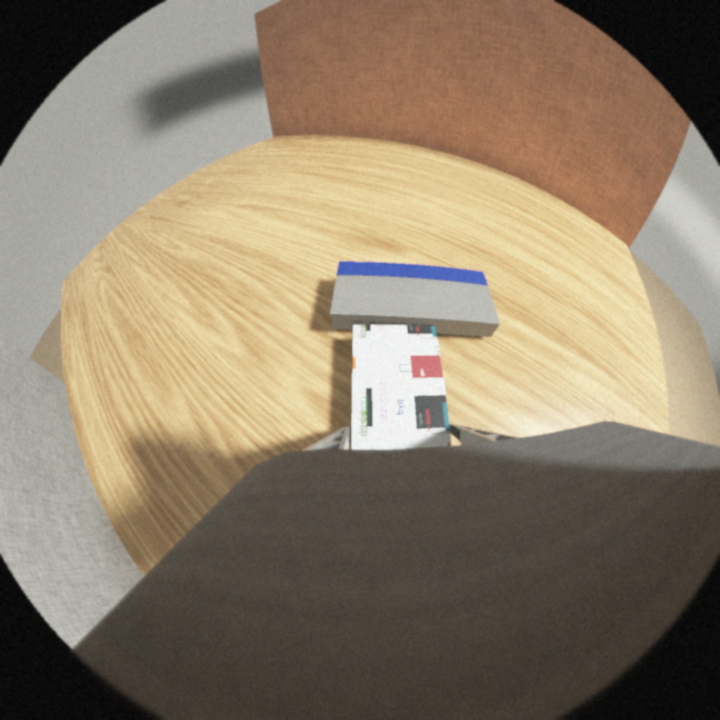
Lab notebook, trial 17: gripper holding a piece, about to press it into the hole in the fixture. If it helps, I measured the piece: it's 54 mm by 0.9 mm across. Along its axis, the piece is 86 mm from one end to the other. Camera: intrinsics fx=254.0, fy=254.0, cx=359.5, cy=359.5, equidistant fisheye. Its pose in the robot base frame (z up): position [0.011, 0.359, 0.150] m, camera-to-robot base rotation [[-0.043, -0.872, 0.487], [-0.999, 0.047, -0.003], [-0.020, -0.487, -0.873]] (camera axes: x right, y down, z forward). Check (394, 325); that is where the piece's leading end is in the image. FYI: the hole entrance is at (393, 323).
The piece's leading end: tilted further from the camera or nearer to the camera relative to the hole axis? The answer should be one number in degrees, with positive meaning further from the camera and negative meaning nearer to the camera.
-1

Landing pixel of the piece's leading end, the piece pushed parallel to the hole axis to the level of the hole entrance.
(394, 320)

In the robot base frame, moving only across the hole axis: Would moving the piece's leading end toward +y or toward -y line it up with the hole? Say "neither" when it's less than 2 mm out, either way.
neither

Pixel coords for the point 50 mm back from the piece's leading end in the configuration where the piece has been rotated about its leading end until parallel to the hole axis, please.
(395, 398)

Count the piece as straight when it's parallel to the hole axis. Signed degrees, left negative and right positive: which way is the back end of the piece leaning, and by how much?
+3°

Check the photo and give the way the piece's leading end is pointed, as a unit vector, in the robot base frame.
[1.00, -0.04, 0.02]

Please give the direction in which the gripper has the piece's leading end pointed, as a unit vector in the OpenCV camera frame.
[0.00, -0.88, 0.47]

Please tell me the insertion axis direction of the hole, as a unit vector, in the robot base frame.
[0.99, -0.10, 0.00]

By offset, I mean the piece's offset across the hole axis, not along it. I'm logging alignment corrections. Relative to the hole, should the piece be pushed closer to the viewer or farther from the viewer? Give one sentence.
It should be pushed farther from the viewer.

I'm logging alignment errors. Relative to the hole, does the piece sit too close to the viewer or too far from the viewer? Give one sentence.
It sits too close to the viewer.

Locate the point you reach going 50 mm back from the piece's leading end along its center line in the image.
(400, 398)

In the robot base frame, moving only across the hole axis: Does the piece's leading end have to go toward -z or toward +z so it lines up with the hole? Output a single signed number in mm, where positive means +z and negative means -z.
-3
